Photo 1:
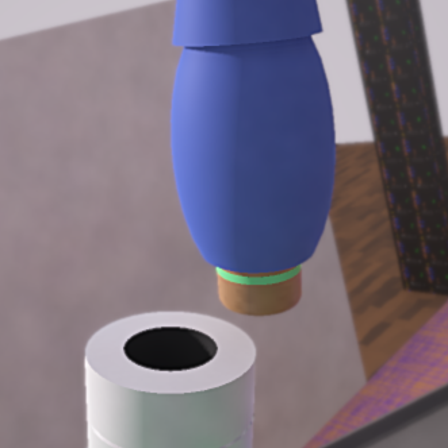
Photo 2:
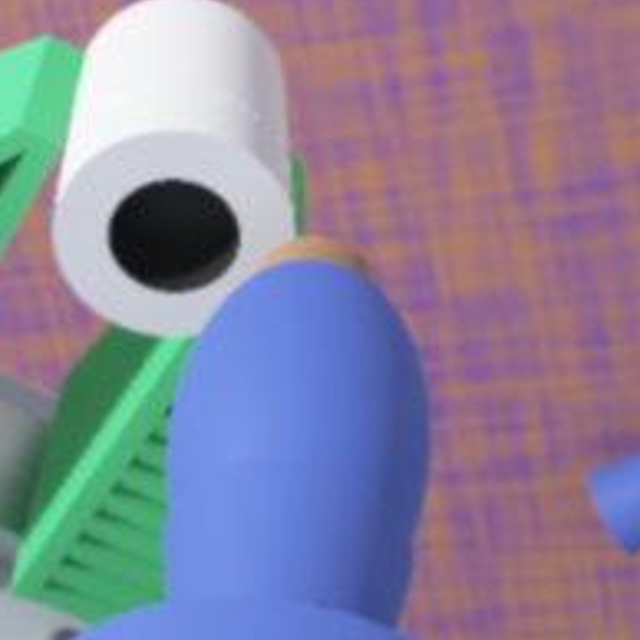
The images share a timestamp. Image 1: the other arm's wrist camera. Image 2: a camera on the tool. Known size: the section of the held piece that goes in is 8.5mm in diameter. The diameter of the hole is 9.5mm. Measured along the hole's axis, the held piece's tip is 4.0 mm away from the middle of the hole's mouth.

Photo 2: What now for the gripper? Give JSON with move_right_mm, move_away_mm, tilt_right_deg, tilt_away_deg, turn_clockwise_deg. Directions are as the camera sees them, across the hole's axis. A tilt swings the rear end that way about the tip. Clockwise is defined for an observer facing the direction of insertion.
{"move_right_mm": -9.8, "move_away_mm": -1.8, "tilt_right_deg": 6, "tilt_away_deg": 0, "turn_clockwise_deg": 0}
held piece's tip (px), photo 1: (260, 297)
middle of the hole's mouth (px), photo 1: (170, 347)
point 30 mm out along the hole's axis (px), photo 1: (170, 40)
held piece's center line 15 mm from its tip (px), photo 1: (253, 157)
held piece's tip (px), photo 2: (315, 286)
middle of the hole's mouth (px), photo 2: (173, 237)
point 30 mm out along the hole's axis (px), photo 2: (157, 526)
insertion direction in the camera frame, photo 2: [0.03, -0.49, 0.87]
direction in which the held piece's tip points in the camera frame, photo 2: [0.13, -0.49, 0.86]
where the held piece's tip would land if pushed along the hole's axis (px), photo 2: (312, 256)
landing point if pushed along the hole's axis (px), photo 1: (259, 332)

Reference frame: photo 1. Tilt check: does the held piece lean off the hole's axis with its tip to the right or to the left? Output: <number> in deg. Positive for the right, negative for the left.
+5

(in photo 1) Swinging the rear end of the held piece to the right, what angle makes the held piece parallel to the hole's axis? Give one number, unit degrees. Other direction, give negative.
+5

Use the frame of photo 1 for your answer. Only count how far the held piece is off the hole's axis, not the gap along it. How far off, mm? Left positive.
-9.0 mm

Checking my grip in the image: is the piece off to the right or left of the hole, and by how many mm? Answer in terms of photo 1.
Right, 9.0 mm
